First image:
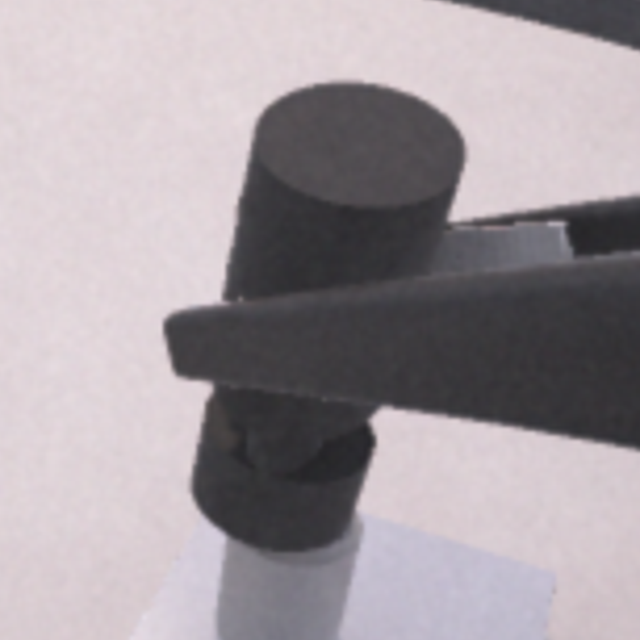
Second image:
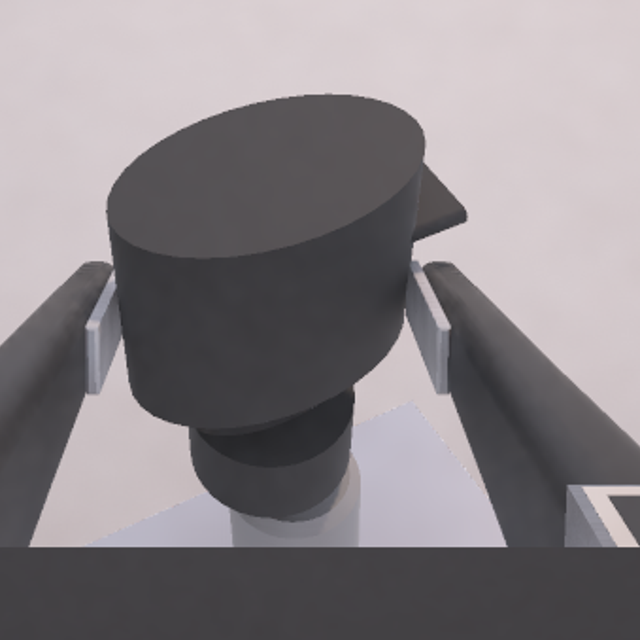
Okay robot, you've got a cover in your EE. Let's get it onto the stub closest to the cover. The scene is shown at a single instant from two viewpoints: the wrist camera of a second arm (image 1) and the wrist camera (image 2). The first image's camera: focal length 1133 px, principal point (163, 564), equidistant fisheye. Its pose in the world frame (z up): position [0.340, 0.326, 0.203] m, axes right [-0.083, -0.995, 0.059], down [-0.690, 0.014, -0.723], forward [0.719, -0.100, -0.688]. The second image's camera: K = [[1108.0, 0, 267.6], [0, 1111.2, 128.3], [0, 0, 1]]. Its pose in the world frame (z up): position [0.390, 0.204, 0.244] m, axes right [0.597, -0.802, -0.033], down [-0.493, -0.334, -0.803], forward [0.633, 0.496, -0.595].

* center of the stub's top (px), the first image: (297, 511)
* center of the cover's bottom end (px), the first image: (272, 494)
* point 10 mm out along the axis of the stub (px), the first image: (305, 468)
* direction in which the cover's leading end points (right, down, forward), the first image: [-0.13, 0.69, 0.71]
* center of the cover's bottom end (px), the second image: (270, 445)
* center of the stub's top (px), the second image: (293, 472)
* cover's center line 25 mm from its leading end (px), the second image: (270, 361)
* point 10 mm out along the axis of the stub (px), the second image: (292, 438)
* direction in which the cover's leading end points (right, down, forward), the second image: [0.00, 0.76, 0.65]
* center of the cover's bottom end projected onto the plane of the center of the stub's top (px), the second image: (271, 459)
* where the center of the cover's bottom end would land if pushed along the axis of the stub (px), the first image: (269, 511)
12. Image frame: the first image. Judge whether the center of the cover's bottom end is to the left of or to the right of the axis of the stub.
left
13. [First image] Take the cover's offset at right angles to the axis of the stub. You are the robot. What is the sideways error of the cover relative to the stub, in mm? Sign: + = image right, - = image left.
-5 mm
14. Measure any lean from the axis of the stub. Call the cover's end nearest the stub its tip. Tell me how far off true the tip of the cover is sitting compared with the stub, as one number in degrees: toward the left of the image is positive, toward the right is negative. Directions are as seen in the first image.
4.5°
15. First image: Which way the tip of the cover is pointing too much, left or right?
It points too much to the left.
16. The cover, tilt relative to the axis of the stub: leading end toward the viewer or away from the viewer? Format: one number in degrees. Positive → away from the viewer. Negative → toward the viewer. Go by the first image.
1.1
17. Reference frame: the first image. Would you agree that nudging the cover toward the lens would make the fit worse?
Yes
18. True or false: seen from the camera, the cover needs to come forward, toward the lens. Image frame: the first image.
False
